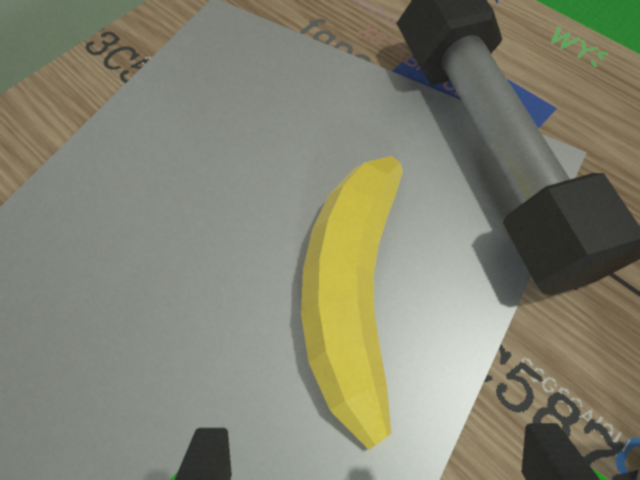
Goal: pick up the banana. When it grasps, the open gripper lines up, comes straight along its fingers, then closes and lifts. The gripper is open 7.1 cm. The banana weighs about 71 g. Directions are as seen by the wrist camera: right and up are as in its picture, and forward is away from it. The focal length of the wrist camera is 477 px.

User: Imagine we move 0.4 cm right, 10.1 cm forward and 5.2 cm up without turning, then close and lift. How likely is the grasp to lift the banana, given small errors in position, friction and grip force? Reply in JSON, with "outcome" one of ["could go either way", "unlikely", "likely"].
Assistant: {"outcome": "could go either way"}
